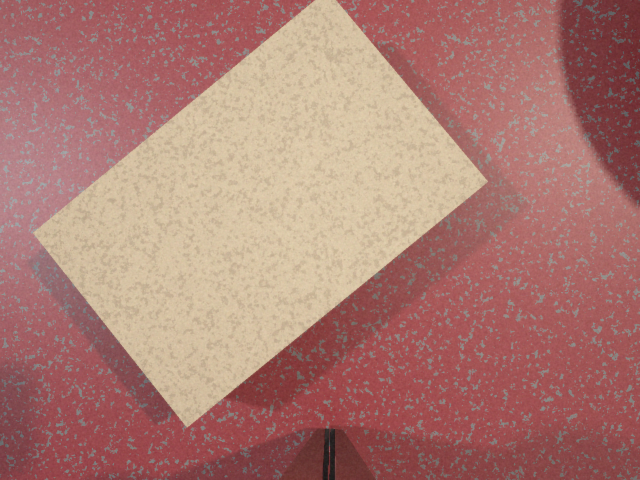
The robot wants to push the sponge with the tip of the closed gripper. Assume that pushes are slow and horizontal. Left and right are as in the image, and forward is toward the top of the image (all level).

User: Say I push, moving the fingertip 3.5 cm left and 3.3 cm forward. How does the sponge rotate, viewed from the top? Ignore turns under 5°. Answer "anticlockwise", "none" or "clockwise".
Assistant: clockwise

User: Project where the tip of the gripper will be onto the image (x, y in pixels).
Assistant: [220, 327]
